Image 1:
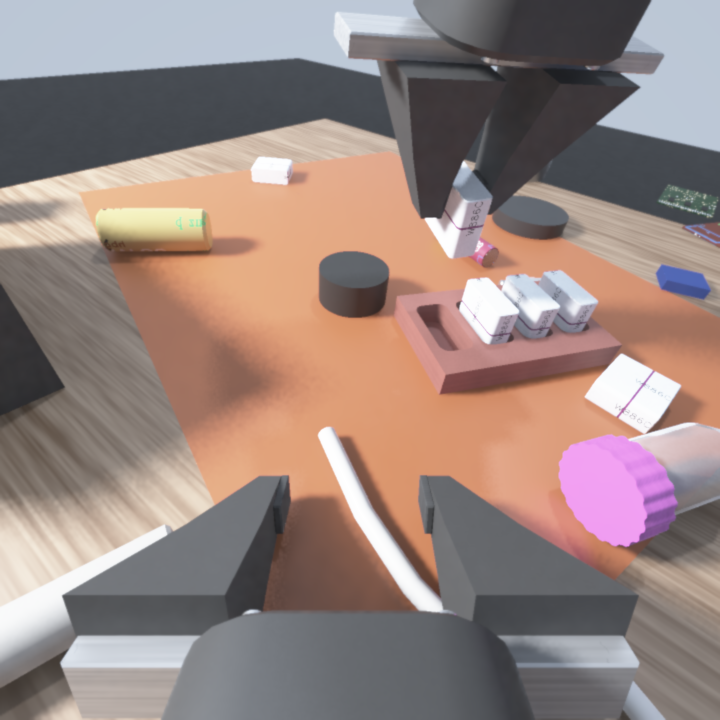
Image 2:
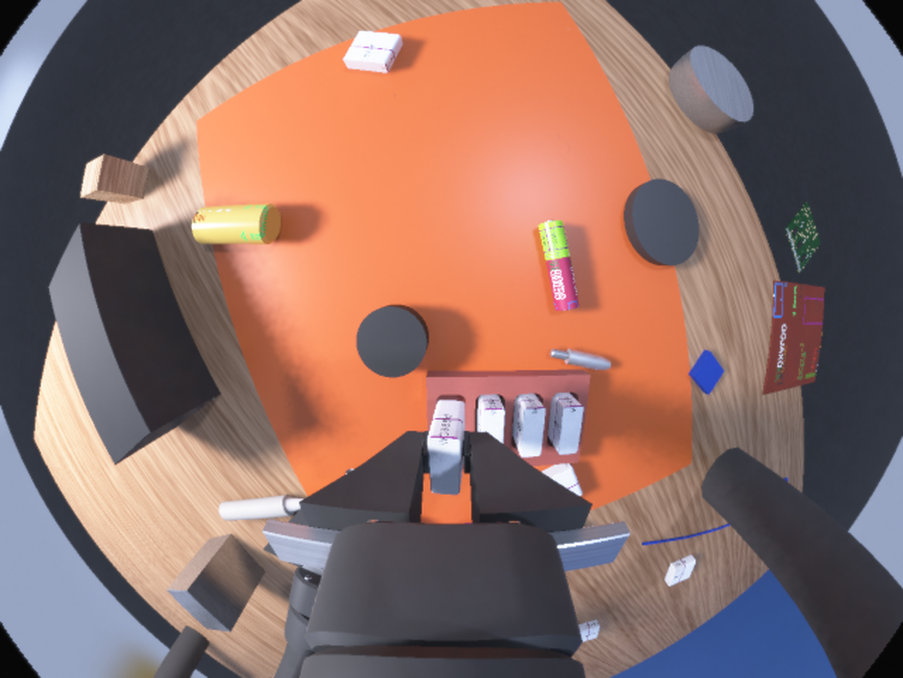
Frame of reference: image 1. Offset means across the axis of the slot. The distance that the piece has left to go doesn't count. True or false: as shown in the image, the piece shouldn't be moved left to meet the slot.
True

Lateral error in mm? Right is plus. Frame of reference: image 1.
-8 mm

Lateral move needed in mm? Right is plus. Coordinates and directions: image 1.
8 mm

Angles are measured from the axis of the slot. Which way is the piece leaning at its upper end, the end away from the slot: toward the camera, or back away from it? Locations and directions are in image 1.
Toward the camera

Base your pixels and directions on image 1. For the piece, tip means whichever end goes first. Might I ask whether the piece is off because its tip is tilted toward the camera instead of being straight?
No

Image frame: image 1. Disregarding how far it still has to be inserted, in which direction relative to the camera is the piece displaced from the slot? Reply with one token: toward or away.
away
